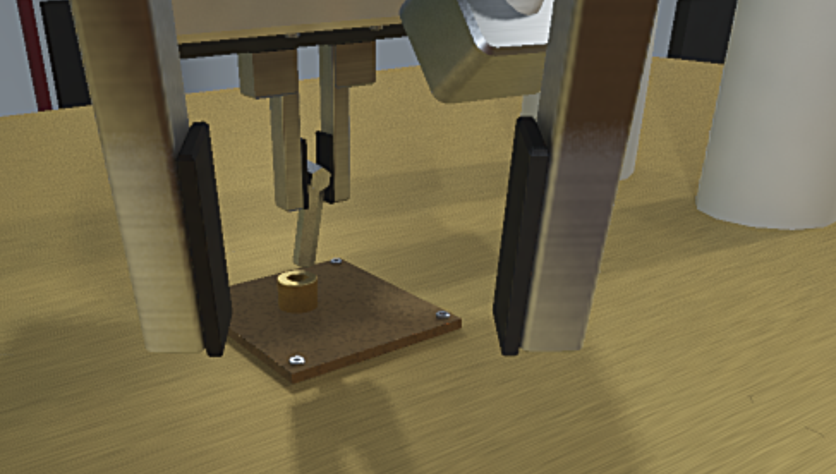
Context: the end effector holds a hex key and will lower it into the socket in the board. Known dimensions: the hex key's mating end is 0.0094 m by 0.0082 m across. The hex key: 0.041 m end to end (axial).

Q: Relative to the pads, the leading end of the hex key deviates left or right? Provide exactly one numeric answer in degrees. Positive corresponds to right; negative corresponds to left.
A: -9

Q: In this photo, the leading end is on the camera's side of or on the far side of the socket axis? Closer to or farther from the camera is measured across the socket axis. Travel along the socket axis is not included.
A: Far side

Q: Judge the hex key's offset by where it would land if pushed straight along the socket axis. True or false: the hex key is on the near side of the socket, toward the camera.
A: False

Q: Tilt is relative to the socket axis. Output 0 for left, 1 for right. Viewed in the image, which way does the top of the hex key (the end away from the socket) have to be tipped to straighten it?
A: 0

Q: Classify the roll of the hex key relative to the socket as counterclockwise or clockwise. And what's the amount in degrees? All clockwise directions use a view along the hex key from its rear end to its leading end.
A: Hard to tell from this view: probably between 32° clockwise and 4° counterclockwise. I'd look again from closer, or from another side.

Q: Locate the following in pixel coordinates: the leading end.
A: (303, 264)

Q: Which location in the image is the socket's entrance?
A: (297, 277)

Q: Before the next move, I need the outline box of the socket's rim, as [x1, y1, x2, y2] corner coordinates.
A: [285, 273, 308, 281]

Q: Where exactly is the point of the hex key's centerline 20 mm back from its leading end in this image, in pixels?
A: (309, 217)

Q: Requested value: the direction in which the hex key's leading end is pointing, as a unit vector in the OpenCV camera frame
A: [-0.13, 0.87, 0.48]

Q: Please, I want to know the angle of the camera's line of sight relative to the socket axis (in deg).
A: 69

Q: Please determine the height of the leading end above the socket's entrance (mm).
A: 2.6

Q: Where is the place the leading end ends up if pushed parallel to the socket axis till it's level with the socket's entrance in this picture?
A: (303, 270)

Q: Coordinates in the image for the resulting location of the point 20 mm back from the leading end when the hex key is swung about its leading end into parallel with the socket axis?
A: (301, 217)

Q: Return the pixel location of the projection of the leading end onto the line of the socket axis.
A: (296, 271)
